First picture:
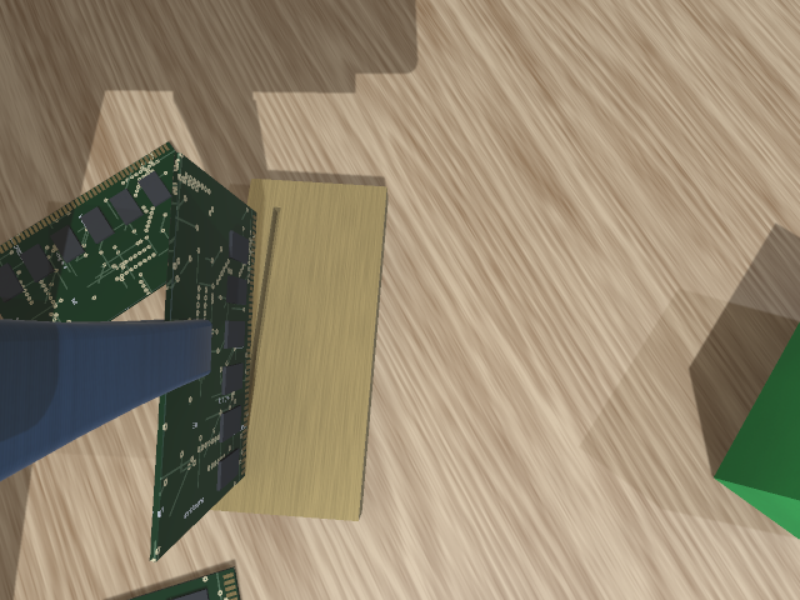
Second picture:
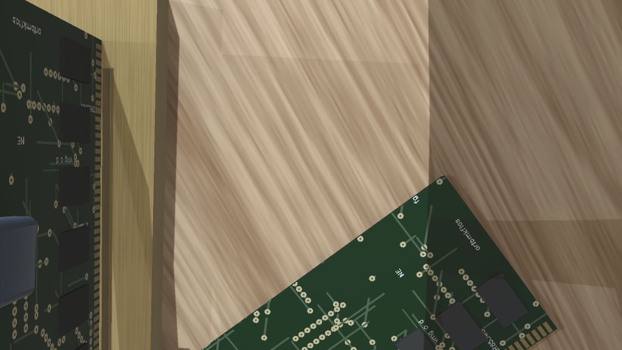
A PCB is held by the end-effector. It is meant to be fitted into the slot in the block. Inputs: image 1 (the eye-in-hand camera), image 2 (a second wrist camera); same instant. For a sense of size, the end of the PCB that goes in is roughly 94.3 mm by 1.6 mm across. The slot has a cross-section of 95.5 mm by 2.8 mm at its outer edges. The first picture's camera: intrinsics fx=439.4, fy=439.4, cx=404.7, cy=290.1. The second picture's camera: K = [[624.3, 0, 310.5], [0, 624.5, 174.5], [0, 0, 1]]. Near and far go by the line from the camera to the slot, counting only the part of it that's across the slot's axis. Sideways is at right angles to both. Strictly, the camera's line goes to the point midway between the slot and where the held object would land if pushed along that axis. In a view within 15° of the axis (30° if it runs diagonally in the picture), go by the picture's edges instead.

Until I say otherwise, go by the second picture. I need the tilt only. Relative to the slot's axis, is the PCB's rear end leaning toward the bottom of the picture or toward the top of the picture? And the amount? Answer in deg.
up, 9 deg

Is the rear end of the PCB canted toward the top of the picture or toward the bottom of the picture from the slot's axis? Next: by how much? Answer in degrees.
up, 9 deg

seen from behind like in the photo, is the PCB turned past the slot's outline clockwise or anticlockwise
anticlockwise

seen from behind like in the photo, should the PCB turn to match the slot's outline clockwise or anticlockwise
clockwise

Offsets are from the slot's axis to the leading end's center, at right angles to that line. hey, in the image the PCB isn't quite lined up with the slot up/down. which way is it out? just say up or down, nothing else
up

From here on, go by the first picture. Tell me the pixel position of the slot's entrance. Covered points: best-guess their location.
(259, 322)

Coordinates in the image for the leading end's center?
(249, 341)

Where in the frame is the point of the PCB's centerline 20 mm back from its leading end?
(227, 343)

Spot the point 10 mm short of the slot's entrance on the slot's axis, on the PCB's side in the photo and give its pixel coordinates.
(250, 317)

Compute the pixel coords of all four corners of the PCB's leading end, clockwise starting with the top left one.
(252, 219), (256, 219), (245, 468), (241, 468)

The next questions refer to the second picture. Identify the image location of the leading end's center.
(97, 226)

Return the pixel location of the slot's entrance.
(106, 248)

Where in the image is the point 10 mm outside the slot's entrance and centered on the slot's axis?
(93, 260)

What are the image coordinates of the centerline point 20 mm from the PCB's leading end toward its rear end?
(64, 236)

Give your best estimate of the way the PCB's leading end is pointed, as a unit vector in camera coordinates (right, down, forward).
[0.03, -0.02, 1.00]

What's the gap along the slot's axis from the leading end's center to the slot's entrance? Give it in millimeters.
8 mm

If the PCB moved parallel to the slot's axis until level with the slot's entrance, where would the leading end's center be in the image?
(107, 219)

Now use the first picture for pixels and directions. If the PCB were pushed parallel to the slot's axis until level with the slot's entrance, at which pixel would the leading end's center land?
(256, 343)
